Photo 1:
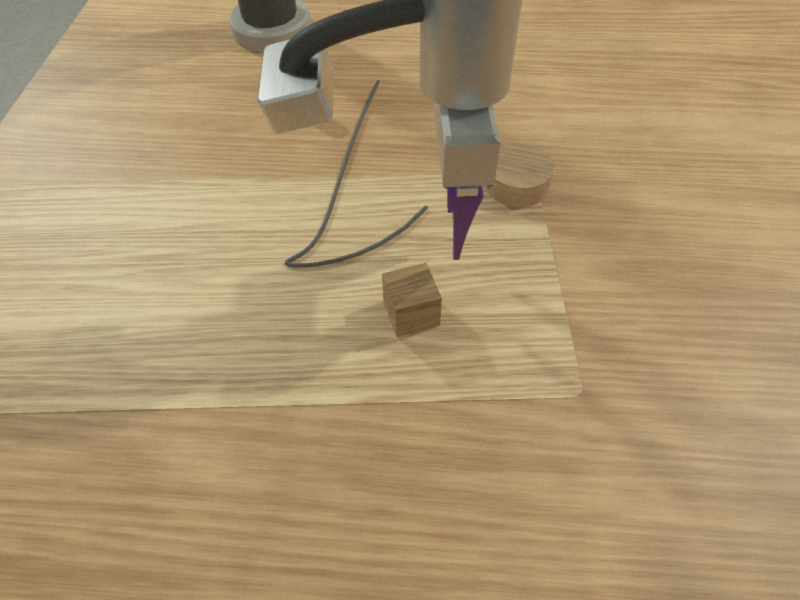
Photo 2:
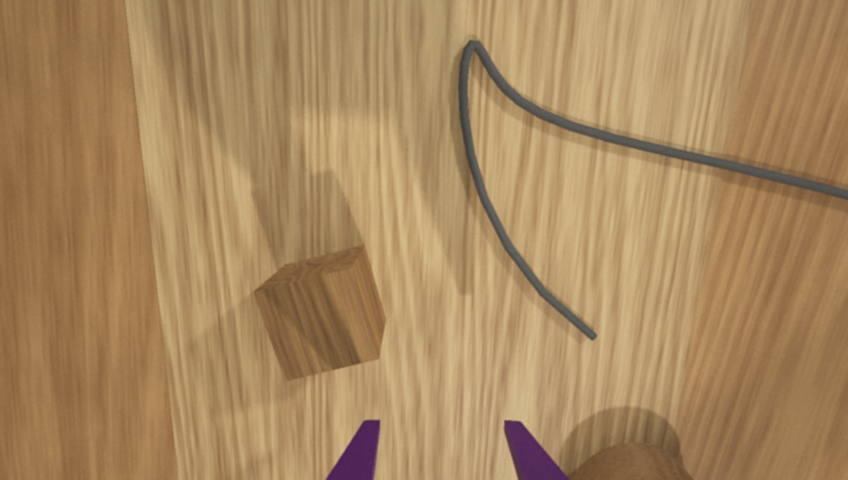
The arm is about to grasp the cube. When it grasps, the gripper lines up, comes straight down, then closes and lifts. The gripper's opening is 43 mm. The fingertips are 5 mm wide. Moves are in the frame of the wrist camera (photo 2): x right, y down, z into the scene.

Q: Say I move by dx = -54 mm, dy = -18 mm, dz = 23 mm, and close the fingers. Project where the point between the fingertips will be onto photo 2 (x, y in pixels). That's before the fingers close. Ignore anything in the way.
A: [306, 352]

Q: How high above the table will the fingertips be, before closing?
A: 13 mm

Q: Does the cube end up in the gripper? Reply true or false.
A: false
